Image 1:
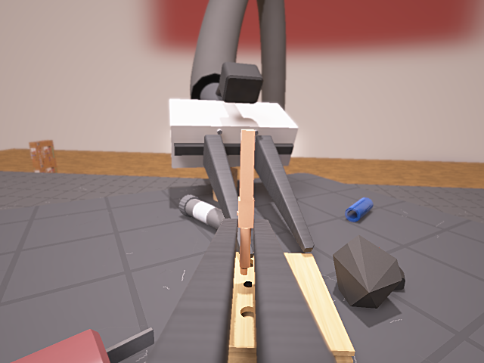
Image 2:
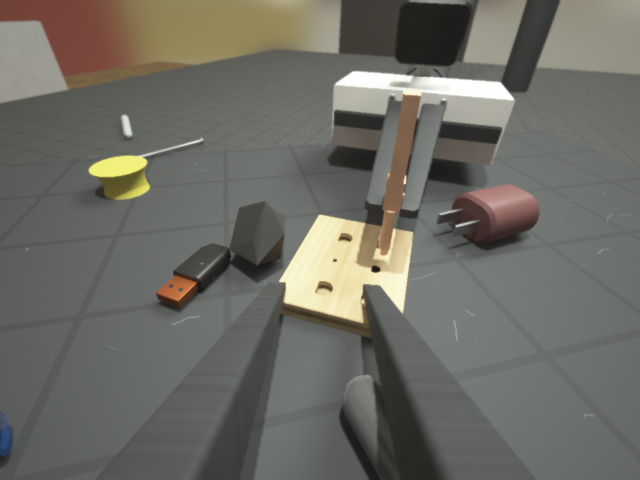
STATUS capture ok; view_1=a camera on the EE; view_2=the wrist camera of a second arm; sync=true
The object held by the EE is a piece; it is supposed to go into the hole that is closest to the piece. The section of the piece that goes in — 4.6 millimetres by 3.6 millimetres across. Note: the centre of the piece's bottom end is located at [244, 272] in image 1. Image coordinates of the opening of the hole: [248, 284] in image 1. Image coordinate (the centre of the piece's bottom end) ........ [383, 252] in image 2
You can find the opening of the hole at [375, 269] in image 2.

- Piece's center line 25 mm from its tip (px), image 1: [245, 224]
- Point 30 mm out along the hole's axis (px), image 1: [250, 229]
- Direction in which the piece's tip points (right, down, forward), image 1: [-0.02, 0.98, 0.22]
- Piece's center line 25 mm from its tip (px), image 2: [391, 206]
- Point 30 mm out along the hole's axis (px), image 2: [384, 214]
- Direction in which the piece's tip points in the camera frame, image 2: [-0.01, 0.78, 0.62]
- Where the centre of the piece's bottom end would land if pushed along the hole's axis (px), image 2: [380, 266]
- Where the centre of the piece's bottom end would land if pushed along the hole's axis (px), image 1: [244, 287]
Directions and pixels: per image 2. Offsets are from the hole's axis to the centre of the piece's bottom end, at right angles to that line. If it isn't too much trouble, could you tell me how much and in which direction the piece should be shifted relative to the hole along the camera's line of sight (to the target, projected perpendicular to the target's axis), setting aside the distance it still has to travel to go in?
2.7 mm toward the camera
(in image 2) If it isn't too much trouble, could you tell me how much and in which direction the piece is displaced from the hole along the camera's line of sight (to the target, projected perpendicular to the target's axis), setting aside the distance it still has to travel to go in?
2.7 mm away from the camera
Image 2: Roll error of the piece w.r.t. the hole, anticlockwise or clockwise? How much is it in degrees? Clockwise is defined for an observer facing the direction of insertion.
Unclear from this view: probably between 4 degrees clockwise and 32 degrees anticlockwise. I'd look again from closer, or from another side.
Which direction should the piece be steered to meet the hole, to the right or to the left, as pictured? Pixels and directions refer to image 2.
It should be steered to the left.
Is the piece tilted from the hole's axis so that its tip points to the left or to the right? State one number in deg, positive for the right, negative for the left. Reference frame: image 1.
0
